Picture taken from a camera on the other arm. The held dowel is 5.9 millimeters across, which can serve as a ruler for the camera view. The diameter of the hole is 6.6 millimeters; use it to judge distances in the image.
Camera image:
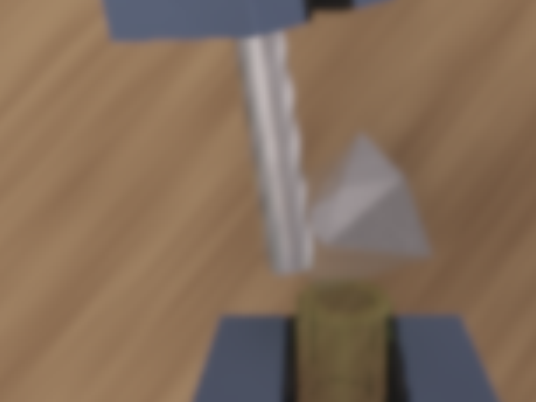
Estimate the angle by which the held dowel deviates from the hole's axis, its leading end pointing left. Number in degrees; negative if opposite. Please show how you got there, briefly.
Leading end at [290, 264]
20 mm back along its center line: [265, 92]
If it were straight, that would be at [293, 97]
The difference has a component of 28.7 px left
At about 9.18 px/mm, that's 28.7 / 9.18 = 3.1 mm
Its rear end leans asin(3.1 / 20) = 9° that way, so its leading end points right
So: -9

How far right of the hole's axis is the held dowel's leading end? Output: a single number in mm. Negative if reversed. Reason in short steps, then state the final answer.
Leading end at [290, 264], hole at [344, 298]
Gap along the axis ≈ 2.0 mm
Pushed straight in, it lands at [290, 280]
Its miss has a component of 54.3 px left
Scale that way ≈ 8.96 px/mm
Offset = 54.3 / 8.96 = 6.1 mm
So: -6.1

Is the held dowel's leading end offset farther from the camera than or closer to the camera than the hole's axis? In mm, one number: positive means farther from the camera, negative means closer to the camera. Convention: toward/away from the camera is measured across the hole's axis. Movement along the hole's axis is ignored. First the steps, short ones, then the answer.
Leading end at [290, 264], hole at [344, 298]
Gap along the axis ≈ 2.0 mm
Pushed straight in, it lands at [290, 280]
Its miss has a component of 16.0 px farther from the camera
Scale that way ≈ 4.19 px/mm
Offset = 16.0 / 4.19 = 3.8 mm
So: 3.8

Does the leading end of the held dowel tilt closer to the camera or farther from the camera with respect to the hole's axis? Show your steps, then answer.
If it were straight, the held dowel would be seen about 64° from end-on
It's seen about 72° from end-on
Its rear end leans 72 - 64 = 8° farther from the camera, so its leading end points closer to the camera
So: Closer
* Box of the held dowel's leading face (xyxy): [264, 256, 316, 274]
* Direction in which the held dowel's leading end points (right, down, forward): [0.14, 0.98, 0.16]
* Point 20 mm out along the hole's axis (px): [349, 127]
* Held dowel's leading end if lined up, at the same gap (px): [344, 282]
